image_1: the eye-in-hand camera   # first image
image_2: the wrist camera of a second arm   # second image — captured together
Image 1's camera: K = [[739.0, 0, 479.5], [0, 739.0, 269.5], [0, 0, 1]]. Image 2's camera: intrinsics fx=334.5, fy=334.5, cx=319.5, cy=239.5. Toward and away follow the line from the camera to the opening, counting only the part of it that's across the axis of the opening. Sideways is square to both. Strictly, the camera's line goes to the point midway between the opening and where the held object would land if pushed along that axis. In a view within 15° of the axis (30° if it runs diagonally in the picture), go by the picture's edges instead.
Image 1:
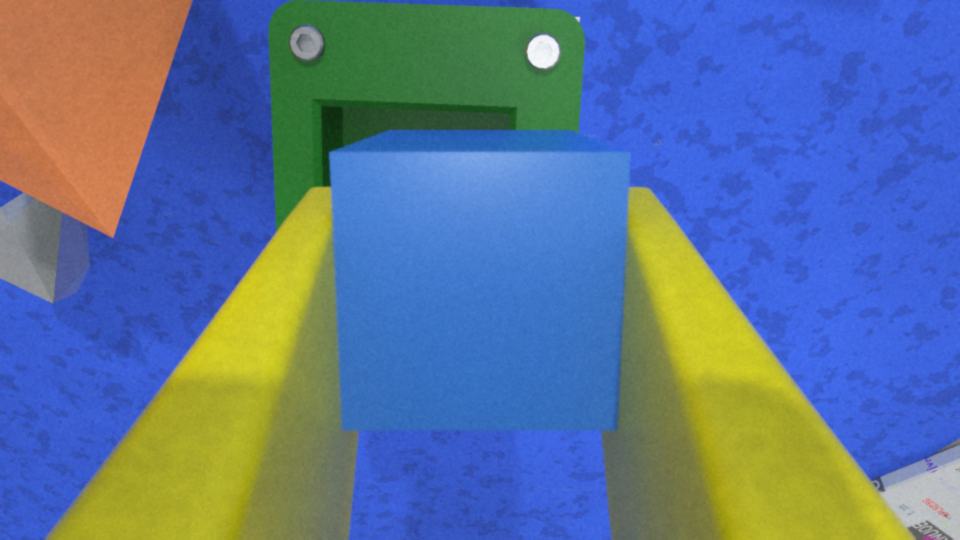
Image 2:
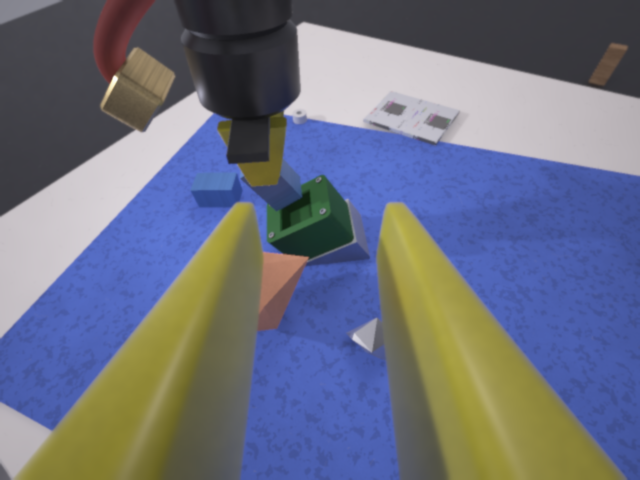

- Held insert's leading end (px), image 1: [479, 219]
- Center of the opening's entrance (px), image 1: [412, 204]
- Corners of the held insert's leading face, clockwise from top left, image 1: [389, 130], [570, 130], [565, 304], [394, 304]
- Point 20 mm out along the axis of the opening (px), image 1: [386, 236]
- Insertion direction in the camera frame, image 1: [0.06, -0.27, 0.96]
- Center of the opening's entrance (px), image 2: [295, 209]
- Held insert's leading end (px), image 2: [288, 193]
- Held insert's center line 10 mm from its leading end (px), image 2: [280, 185]
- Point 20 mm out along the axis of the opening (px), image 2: [279, 194]
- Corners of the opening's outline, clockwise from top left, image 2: [280, 204], [308, 190], [311, 216], [281, 230]
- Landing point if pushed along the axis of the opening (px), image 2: [294, 200]
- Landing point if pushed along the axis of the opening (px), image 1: [483, 208]
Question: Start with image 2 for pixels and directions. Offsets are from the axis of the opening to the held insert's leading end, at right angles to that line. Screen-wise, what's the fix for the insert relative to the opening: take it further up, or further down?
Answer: Take it further down on the screen.
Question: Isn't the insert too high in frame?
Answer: Yes
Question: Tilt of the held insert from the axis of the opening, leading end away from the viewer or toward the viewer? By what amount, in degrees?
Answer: 4° toward
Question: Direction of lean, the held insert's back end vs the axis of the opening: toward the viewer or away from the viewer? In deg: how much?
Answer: 4° away
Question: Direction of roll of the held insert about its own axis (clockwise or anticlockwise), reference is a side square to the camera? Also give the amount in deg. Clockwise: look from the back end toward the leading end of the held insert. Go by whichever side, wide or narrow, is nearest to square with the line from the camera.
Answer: 27° clockwise
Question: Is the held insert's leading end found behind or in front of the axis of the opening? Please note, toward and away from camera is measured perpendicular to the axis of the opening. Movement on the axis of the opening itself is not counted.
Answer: Behind
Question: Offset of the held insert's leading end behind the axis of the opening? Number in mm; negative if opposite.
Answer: +8.9
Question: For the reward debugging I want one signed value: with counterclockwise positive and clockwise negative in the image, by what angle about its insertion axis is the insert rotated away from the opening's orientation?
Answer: 2°
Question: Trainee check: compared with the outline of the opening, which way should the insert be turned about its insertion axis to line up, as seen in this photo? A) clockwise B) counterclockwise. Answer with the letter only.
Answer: A
